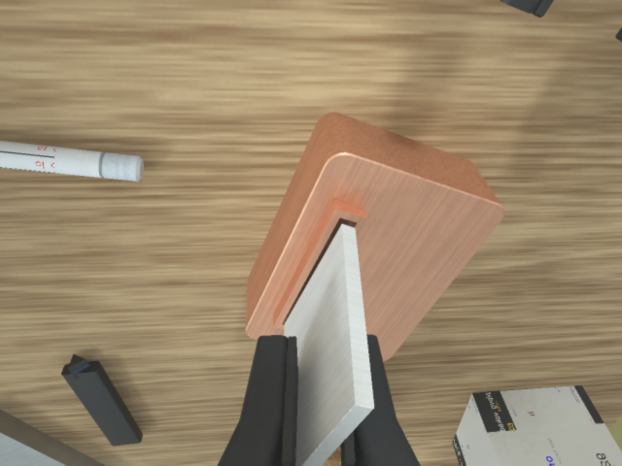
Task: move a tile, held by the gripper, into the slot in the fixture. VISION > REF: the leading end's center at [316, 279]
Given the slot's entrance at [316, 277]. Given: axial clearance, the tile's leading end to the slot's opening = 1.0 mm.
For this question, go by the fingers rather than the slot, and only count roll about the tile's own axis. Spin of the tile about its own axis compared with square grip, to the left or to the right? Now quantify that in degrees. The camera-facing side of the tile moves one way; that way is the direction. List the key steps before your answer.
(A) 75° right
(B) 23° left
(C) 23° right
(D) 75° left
Across its leading end, its midline runs from [310, 277] to [322, 281]
Square in the fingers, that would run from [310, 279] to [323, 279]
So it's rolled about 23° to the right
=> C

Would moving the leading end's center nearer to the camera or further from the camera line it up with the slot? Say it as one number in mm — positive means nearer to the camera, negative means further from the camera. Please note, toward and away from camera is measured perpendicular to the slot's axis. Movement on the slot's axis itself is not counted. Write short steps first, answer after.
Leading end at [316, 279], slot at [316, 277]
Gap along the axis ≈ 1.0 mm
Pushed straight in, it lands at [316, 277]
Its miss has a component of 0.4 px nearer to the camera
Scale that way ≈ 2.36 px/mm
Offset = 0.4 / 2.36 = 0.2 mm
=> -0.2

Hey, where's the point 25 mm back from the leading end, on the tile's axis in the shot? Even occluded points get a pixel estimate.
[317, 347]

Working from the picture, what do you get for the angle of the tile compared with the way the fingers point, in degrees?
0°

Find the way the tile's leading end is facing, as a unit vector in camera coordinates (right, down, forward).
[-0.01, -0.64, 0.77]
